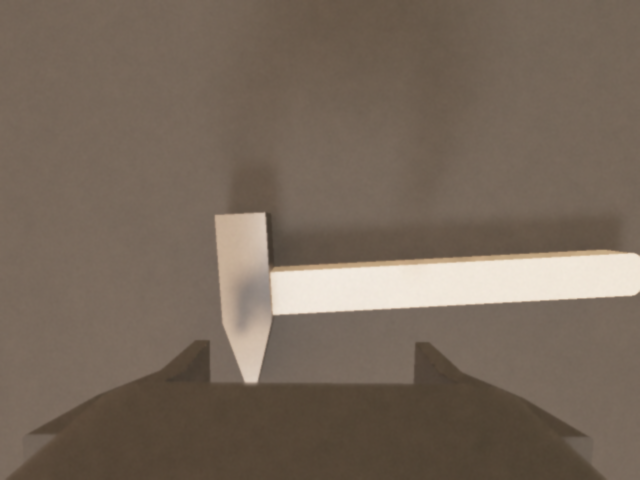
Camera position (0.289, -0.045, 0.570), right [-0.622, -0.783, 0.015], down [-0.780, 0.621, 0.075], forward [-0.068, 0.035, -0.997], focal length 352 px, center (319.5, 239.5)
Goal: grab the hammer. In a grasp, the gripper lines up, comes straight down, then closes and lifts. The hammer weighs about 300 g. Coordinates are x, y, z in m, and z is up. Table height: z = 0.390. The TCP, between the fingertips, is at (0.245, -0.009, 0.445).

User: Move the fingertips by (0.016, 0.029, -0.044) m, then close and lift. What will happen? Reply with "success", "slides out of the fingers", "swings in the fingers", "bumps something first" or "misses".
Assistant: success

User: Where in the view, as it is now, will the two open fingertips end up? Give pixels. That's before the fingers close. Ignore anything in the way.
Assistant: (169, 339) and (322, 341)

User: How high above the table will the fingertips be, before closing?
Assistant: 0.011 m

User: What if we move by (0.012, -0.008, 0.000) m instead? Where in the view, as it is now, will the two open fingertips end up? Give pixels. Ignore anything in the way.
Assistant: (206, 329) and (411, 331)

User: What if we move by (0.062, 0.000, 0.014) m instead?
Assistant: (70, 238) and (308, 241)

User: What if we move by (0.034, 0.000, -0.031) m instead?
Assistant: (182, 280) and (349, 282)

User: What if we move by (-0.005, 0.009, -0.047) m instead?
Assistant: (231, 345) and (380, 347)

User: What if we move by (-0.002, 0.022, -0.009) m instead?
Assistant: (177, 396) and (367, 397)

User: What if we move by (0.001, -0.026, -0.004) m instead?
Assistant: (265, 317) and (463, 319)

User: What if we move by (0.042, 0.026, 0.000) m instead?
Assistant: (79, 323) and (287, 325)
